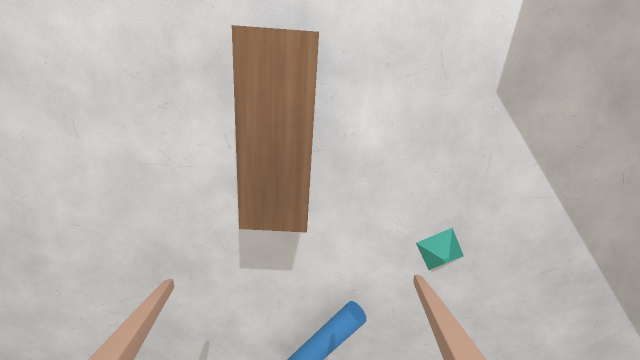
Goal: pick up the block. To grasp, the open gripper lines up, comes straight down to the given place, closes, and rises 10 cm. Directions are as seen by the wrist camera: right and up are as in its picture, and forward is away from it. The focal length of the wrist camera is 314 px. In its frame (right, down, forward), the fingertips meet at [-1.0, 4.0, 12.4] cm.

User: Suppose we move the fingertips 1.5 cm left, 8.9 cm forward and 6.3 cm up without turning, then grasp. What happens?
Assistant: It's held firmly, and lifts cleanly.
